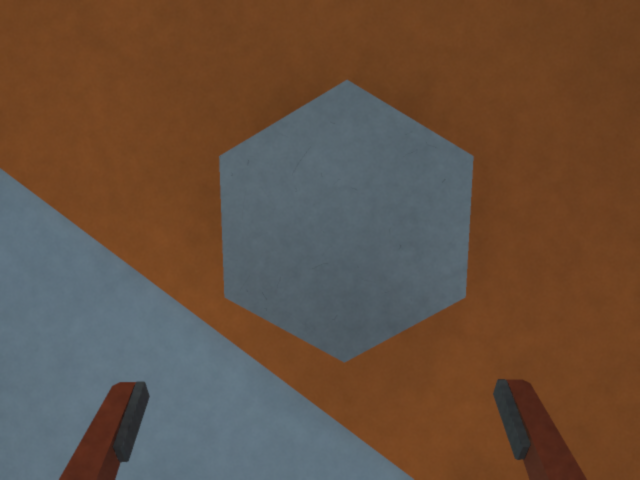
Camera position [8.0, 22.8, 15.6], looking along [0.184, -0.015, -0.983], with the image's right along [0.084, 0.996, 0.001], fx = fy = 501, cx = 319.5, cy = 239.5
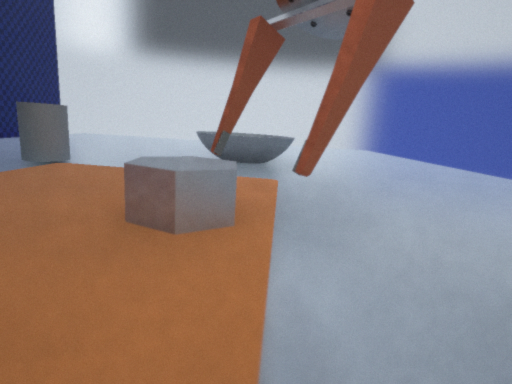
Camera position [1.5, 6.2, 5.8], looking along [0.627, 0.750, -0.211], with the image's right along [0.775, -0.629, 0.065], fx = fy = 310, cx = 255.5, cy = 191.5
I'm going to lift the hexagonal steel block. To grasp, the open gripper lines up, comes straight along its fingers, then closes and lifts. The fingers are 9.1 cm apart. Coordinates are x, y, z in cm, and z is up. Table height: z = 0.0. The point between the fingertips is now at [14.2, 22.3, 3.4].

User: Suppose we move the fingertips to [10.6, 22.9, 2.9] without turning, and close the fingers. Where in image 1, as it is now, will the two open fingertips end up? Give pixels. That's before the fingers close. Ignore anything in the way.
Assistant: [155, 246] and [506, 244]

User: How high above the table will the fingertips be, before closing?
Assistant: 2.9 cm

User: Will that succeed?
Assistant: Yes.

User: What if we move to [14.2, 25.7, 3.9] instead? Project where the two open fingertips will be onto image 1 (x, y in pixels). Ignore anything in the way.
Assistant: [271, 387] and [633, 385]
